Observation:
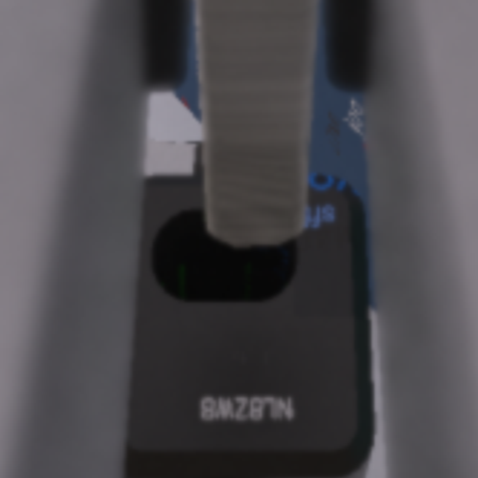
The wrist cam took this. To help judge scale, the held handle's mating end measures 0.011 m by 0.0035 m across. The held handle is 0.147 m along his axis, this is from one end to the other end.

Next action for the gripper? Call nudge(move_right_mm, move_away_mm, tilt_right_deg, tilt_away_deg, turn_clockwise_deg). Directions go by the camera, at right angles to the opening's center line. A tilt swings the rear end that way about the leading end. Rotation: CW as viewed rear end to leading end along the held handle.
nudge(-3.6, 4.6, 1, -1, 1)
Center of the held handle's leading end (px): (256, 235)
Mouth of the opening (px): (224, 254)
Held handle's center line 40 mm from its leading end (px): (256, 70)
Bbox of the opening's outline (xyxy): [151, 208, 297, 302]
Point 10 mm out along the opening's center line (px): (224, 224)
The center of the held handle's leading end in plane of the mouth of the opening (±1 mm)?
No
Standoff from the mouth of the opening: 20 mm
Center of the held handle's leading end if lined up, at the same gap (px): (225, 192)
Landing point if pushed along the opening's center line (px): (253, 295)
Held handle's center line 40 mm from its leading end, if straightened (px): (263, 76)
